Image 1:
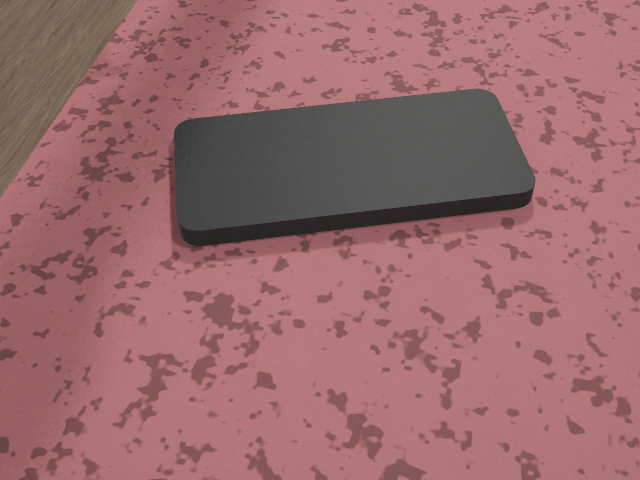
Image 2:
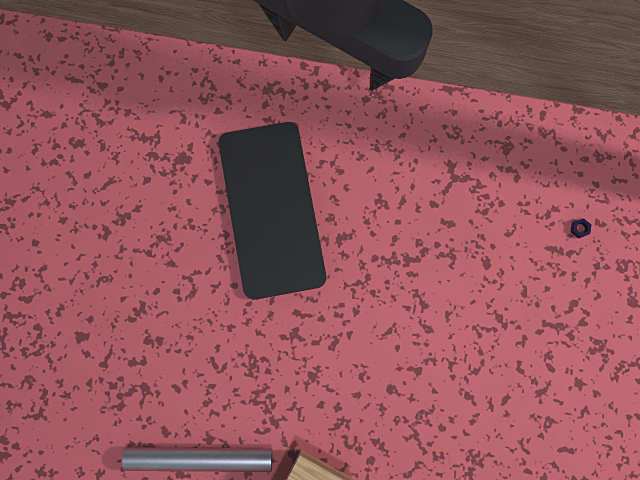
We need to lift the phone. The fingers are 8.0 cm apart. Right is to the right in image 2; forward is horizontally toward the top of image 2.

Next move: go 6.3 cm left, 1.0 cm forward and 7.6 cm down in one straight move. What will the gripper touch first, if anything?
Nothing
